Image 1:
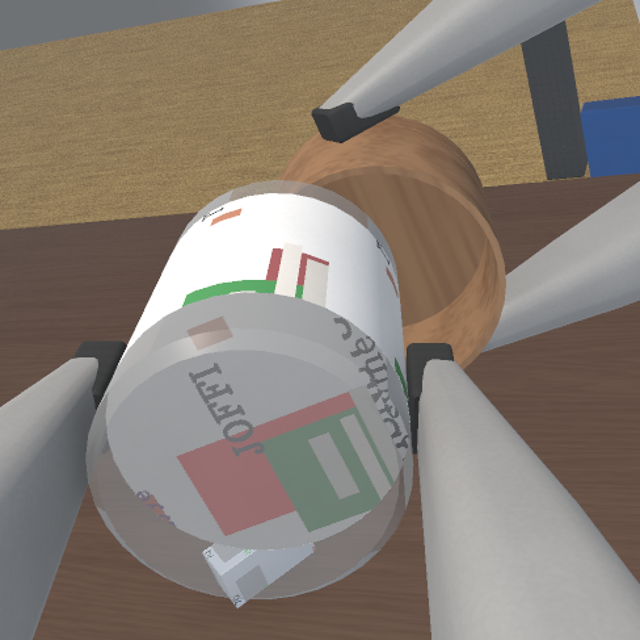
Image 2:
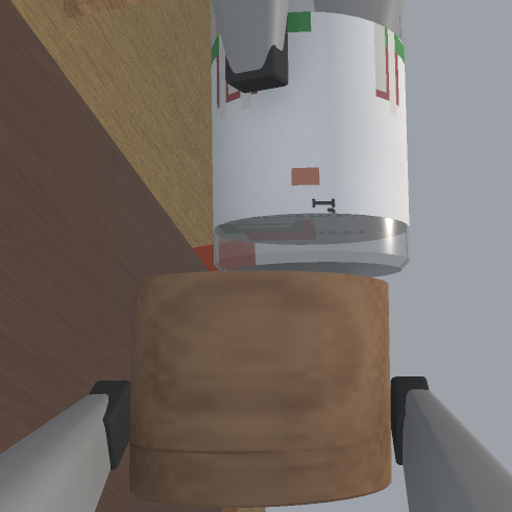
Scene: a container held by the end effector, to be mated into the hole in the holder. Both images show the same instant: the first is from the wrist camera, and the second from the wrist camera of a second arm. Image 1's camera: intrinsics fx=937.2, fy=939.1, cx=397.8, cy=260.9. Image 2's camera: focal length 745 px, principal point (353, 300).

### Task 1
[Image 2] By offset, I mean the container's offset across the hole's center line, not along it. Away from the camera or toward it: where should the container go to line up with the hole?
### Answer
Toward it

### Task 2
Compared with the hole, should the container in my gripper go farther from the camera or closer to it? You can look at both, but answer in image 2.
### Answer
It should go closer to the camera.

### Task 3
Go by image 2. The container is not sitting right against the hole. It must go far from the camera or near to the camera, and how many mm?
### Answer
Near to the camera, by 15.2 mm.

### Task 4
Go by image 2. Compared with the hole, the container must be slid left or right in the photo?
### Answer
Left
